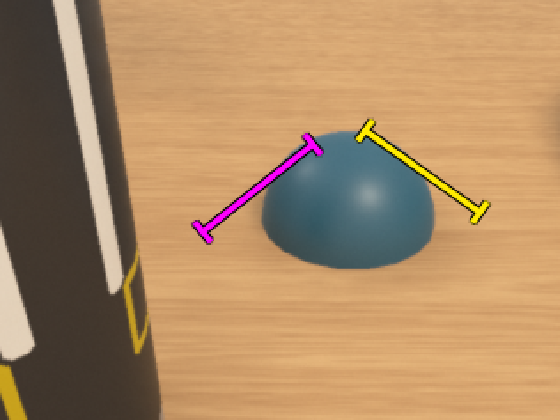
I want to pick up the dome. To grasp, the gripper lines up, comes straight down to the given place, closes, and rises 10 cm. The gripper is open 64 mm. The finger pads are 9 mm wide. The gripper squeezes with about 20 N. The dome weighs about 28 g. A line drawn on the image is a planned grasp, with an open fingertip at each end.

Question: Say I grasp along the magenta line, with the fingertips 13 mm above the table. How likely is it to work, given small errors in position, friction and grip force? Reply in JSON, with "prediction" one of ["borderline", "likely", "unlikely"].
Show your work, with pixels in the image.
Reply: Open fingertips: (202, 231) and (312, 144)
Way in: clear.
The fingers overlap it by 8 mm from their tips.
They only catch its edge, so the first finger pushes it aside.
Answer: {"prediction": "unlikely"}
